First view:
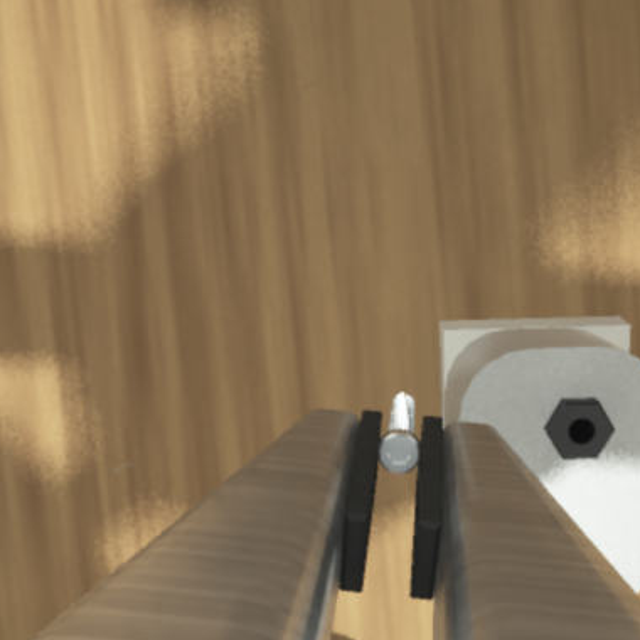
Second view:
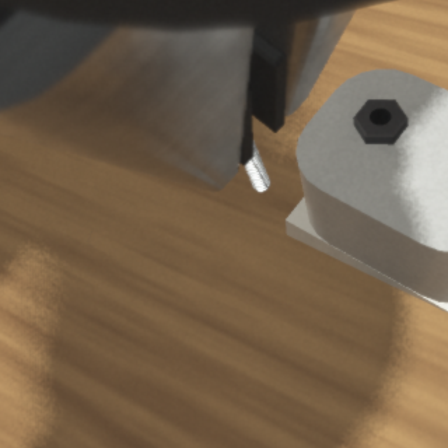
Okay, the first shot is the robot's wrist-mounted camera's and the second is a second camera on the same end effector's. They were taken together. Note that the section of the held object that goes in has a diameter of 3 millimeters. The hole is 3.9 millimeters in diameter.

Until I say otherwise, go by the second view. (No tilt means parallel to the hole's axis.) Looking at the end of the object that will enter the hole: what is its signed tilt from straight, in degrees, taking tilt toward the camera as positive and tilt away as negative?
-3°

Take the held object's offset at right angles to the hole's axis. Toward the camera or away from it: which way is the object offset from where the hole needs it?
Toward

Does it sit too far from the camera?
No.

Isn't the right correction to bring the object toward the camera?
No

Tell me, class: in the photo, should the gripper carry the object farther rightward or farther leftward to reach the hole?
It should carry it farther rightward.

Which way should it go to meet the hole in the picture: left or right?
Right

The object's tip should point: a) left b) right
a

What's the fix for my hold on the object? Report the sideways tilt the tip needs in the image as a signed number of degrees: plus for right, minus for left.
-4°

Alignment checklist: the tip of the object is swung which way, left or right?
right
